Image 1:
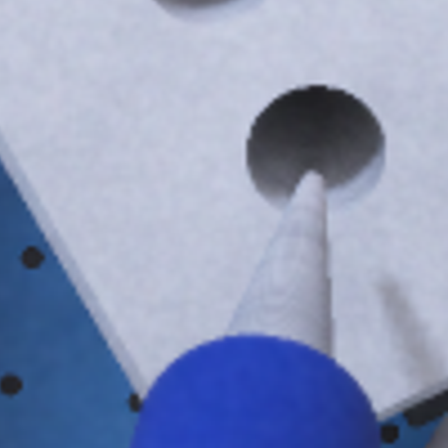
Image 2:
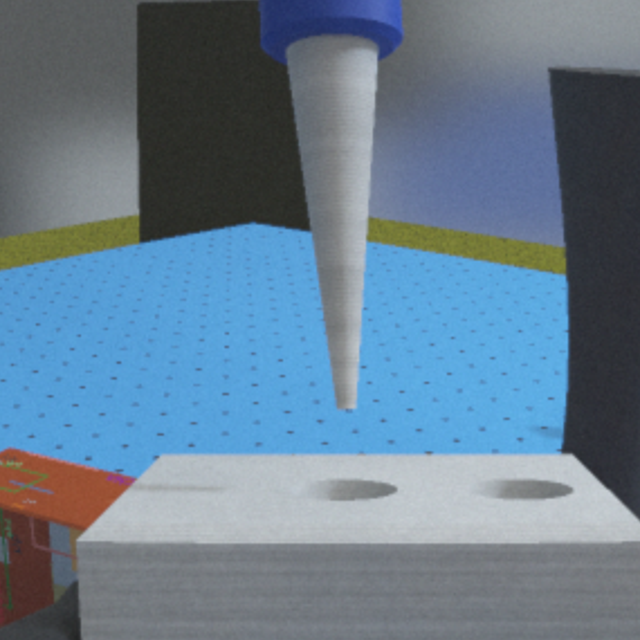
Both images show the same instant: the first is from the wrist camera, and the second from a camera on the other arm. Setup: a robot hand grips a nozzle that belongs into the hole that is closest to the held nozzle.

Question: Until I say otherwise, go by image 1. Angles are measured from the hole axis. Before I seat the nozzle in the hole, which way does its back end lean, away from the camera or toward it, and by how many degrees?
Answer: Away from the camera, by 5.4 degrees.

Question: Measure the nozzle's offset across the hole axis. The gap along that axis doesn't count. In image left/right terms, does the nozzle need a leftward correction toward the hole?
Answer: No

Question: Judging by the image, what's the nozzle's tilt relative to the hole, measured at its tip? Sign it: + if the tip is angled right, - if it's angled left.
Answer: 8.0°
